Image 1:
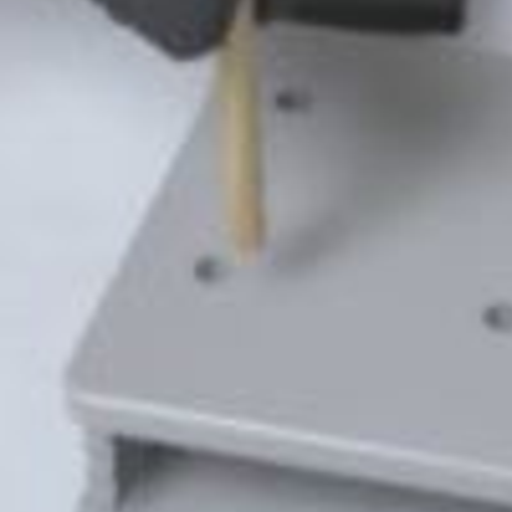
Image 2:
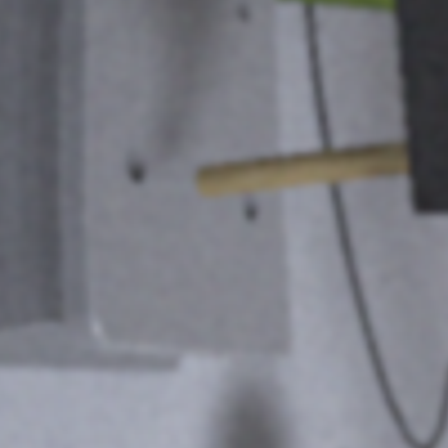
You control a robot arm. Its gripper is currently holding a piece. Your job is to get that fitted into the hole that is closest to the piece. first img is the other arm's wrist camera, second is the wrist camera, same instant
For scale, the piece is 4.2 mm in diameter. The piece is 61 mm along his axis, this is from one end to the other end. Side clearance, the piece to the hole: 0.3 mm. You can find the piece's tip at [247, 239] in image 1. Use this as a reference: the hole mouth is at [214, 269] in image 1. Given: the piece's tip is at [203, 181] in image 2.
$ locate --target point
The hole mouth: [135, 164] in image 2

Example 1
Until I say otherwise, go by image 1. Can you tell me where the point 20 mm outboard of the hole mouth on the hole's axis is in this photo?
[209, 124]

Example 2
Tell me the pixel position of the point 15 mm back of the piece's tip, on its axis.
[240, 132]

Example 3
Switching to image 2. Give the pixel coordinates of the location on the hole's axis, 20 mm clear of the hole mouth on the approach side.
[276, 136]

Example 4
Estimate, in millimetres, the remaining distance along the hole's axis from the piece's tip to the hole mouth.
7.3 mm

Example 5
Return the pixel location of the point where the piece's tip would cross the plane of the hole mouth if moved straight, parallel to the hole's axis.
[155, 191]

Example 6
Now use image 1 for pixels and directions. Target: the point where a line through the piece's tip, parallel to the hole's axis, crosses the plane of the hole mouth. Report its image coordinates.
[248, 291]

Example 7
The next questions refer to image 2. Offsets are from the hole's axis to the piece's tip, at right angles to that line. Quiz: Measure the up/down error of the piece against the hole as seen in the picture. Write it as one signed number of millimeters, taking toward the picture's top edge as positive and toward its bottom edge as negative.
-3.8 mm

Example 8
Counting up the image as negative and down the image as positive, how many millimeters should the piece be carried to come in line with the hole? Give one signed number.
-3.8 mm

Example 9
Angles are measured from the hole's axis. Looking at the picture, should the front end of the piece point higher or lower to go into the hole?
lower

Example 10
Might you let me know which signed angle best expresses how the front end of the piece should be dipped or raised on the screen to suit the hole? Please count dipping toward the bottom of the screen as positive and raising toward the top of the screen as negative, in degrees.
+3°

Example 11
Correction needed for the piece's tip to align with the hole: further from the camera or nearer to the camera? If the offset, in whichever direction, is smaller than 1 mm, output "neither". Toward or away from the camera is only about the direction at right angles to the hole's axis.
nearer

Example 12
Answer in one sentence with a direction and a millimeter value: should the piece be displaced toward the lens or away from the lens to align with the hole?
It should be displaced 3.8 mm toward the lens.

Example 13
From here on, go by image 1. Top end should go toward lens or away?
away

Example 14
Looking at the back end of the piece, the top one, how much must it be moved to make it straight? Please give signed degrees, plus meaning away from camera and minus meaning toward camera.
+3°

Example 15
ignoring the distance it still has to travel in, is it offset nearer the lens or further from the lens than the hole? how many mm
nearer the lens, 3.9 mm

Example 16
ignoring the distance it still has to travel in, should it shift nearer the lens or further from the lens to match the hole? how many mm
further from the lens, 3.9 mm
